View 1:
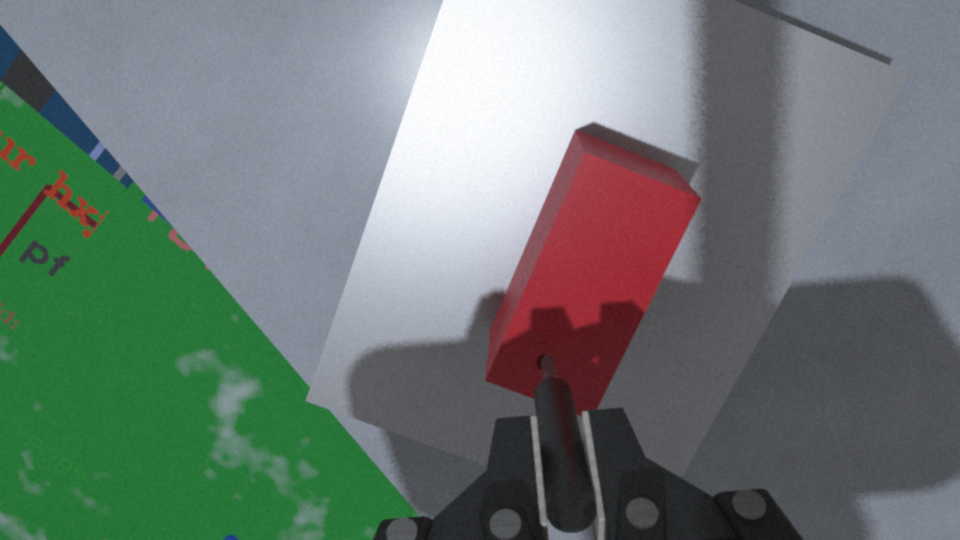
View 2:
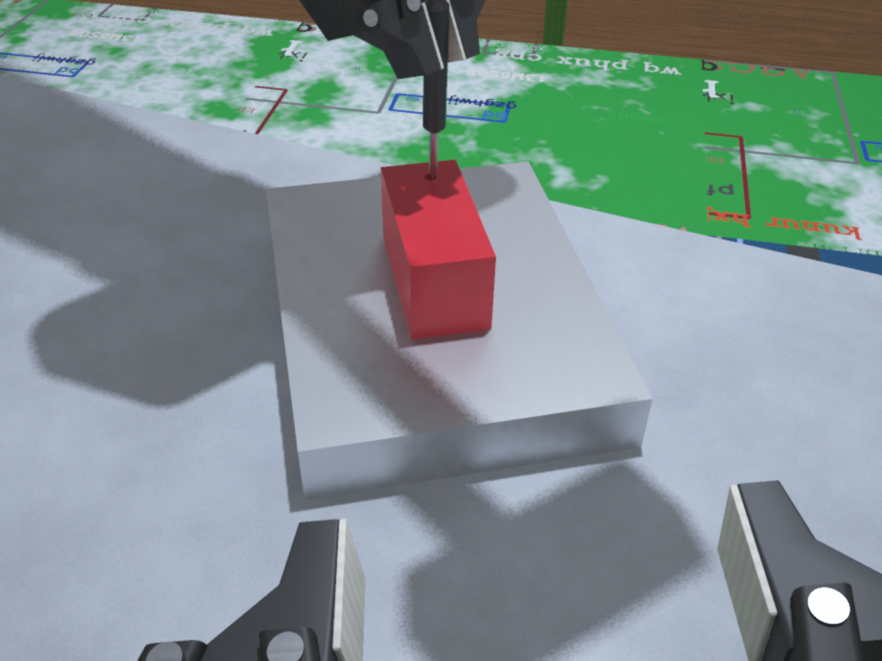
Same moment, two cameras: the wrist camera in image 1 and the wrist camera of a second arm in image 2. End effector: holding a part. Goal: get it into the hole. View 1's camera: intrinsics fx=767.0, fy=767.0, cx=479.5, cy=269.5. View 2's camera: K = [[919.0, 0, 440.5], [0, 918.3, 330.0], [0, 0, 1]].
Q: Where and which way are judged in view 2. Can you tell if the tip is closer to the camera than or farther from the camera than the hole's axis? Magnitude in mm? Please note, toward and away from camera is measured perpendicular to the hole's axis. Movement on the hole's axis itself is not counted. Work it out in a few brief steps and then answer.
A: View 2: tip at x=433, y=179, hole at x=430, y=177
View 1: tip at x=546, y=354, hole at x=545, y=362
Let g be the gap along the axis, d the offset away from view 2's camera, and s the offset to the right in view 2
s ≈ 0.9 mm
In view 2 it looks -0.9 mm out along the axis: 0.84 g + 0.54 d = -0.9
In view 1 it looks 0.4 mm across the axis (right is positive): -0.6 d - 0.8 s = 0.4
Solving: g = 0.1 mm, d = -1.9 mm
Answer: 1.9 mm closer

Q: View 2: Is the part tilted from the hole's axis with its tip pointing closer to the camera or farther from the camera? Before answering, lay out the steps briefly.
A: If it were straight, the part would be seen about 57° from end-on
It's seen about 53° from end-on
Its tail end leans 57 - 53 = 4° closer to the camera, so its tip points farther from the camera
Answer: Farther

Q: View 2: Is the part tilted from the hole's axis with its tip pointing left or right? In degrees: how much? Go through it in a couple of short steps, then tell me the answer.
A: Tip at x=433, y=179
50 mm back along its center line: x=436, y=45
If it were straight, that would be at x=433, y=39
The difference has a component of 2.2 px right
At about 3.31 px/mm, that's 2.2 / 3.31 = 0.7 mm
Its tail end leans asin(0.7 / 50) = 1° that way, so its tip points left
Answer: 1 degree left

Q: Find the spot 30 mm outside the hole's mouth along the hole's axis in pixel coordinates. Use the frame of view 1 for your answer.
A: x=549, y=432

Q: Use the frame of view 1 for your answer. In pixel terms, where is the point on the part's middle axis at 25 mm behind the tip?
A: x=554, y=402

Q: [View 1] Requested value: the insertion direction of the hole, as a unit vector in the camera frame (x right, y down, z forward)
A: [0.05, -0.33, 0.94]

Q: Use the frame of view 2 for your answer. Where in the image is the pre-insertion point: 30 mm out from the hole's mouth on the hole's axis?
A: x=430, y=97

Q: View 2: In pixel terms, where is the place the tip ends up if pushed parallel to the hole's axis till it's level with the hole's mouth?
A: x=433, y=180

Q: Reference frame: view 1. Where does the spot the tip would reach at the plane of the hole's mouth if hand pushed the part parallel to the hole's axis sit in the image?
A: x=546, y=354

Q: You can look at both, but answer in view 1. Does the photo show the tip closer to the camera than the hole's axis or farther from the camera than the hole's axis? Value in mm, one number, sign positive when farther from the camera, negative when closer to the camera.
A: -2.0
